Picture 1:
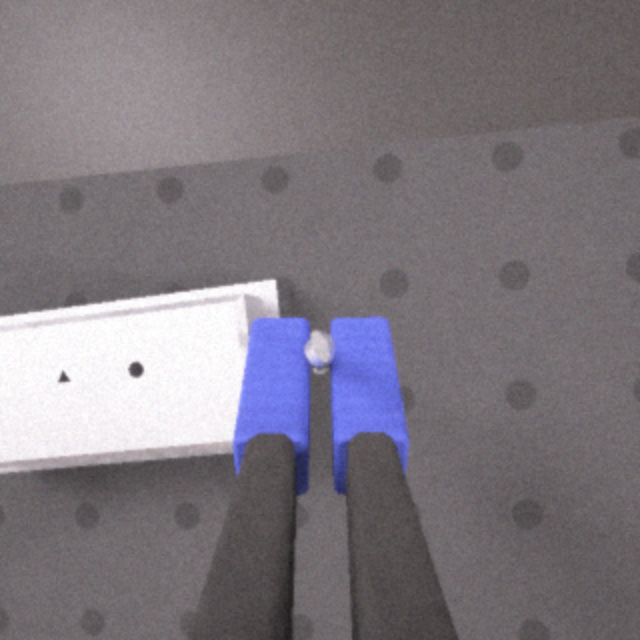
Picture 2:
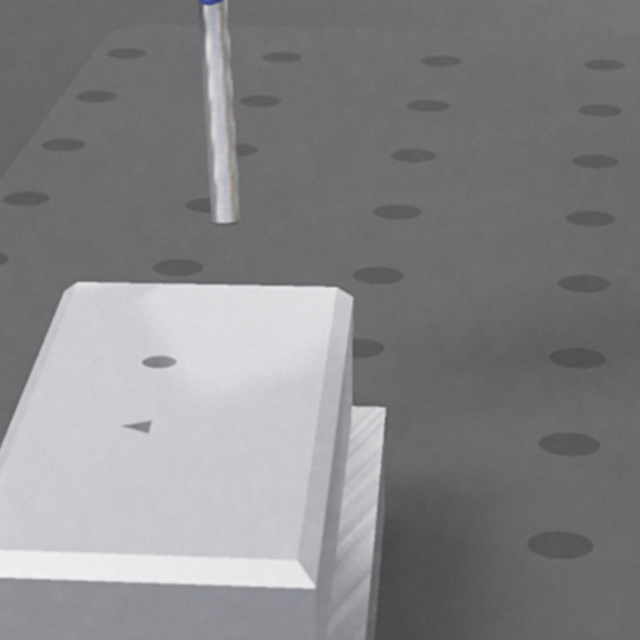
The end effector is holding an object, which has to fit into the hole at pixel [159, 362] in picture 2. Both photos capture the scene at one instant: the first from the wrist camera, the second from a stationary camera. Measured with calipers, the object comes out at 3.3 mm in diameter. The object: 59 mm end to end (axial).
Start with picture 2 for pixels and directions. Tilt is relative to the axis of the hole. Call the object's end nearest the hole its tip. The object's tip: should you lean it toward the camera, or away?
away

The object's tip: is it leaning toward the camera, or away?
toward

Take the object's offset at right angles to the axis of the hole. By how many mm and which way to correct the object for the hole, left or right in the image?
7.5 mm left

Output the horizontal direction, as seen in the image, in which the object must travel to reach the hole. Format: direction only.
left

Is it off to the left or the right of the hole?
right

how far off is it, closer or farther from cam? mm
farther, 39.6 mm

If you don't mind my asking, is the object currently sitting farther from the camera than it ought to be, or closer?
farther

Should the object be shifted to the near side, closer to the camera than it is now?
Yes

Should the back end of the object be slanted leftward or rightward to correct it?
It should be slanted rightward.

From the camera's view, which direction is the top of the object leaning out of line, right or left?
Left

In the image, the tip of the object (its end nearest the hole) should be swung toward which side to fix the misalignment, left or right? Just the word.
left
